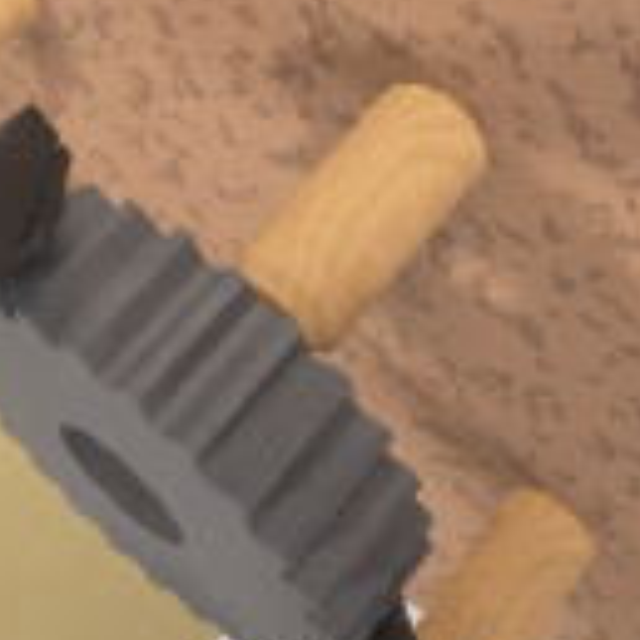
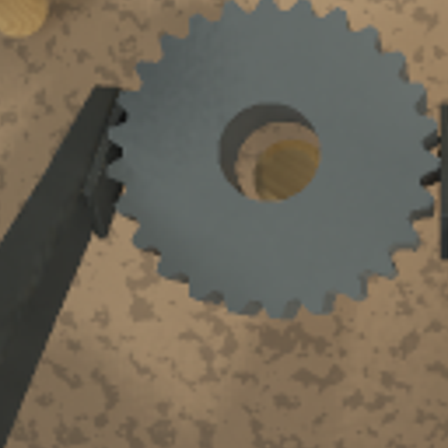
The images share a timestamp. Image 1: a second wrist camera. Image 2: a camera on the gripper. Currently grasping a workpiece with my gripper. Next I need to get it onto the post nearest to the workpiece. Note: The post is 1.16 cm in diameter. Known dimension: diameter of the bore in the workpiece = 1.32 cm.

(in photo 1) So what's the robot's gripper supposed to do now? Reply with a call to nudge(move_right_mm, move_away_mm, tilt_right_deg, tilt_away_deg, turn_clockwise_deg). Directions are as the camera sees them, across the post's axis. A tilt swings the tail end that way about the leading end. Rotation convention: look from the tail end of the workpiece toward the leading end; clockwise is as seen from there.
nudge(0.1, 0.0, 0, 0, 0)
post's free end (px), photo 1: (269, 317)
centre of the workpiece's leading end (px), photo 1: (215, 376)
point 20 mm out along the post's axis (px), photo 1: (111, 497)
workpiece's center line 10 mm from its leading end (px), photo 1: (135, 467)
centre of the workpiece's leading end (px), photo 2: (283, 167)
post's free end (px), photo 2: (290, 175)
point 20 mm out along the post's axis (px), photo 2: (266, 149)
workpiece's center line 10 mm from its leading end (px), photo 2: (271, 154)
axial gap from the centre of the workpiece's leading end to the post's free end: 7.1 mm
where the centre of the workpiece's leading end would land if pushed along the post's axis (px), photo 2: (291, 175)
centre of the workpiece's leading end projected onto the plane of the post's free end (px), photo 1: (269, 316)
